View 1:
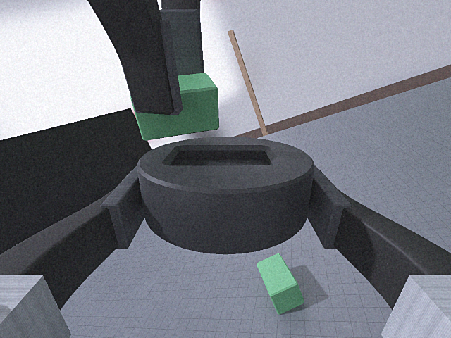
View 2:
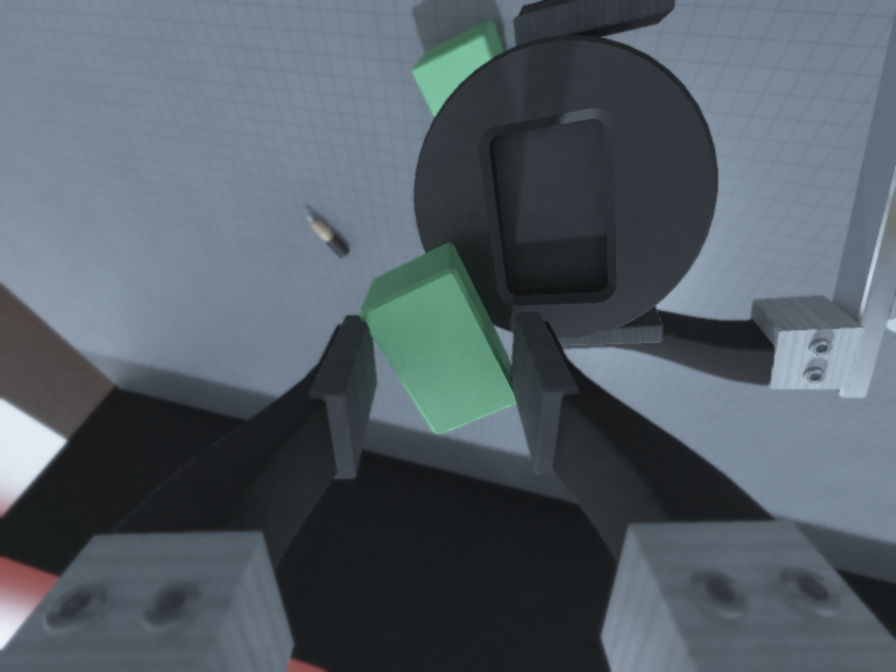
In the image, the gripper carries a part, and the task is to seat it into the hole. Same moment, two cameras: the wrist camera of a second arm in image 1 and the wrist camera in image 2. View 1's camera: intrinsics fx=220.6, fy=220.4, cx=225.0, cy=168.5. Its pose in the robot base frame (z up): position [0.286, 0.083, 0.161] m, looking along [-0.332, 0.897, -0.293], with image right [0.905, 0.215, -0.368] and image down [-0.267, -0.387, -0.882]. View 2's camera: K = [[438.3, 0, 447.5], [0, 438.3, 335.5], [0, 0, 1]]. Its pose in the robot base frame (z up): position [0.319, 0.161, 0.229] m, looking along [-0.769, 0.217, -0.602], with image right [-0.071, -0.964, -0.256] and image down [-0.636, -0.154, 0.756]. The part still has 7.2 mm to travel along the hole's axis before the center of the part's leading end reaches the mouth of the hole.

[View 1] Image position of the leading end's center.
[179, 124]

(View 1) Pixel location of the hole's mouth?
[221, 153]

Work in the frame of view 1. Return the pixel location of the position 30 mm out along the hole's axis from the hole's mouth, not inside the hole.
[220, 73]

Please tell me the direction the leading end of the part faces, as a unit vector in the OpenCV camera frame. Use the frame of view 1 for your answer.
[0.02, 0.77, 0.64]

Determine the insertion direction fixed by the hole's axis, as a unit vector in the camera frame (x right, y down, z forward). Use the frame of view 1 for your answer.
[0.00, 0.94, 0.35]

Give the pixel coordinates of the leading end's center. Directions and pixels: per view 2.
[443, 320]

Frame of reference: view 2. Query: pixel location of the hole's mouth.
[548, 219]

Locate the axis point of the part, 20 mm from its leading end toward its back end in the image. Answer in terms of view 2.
[443, 358]

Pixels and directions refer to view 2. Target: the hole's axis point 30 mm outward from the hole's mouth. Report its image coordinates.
[528, 261]

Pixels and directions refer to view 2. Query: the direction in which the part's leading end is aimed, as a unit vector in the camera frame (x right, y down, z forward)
[-0.02, -0.45, 0.89]

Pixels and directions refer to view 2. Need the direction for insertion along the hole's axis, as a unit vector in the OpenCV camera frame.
[0.31, -0.46, 0.83]

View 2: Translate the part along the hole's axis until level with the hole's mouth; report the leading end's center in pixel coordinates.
[451, 309]

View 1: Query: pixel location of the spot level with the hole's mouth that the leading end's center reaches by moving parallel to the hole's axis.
[181, 138]

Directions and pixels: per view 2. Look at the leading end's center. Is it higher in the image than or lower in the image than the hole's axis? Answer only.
lower

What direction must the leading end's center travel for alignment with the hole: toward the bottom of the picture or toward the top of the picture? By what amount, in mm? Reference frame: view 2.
up, 27 mm

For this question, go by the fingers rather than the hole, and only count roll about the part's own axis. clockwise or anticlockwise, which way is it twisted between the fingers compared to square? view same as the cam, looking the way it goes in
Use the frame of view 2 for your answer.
anticlockwise

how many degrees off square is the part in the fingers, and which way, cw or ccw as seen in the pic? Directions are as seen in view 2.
25.7° ccw

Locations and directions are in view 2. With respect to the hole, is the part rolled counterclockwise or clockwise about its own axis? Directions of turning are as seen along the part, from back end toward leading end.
counterclockwise

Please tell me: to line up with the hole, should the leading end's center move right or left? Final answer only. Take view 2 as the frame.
right

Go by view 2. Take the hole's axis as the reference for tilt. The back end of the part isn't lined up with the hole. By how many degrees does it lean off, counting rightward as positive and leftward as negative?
+19.1°

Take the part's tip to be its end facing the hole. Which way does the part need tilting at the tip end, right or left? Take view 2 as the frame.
Right

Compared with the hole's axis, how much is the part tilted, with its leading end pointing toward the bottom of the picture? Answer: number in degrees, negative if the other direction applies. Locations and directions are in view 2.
2.7

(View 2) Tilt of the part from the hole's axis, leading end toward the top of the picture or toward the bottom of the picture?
down

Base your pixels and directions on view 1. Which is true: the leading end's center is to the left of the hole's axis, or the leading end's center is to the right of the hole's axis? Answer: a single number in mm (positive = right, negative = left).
-18
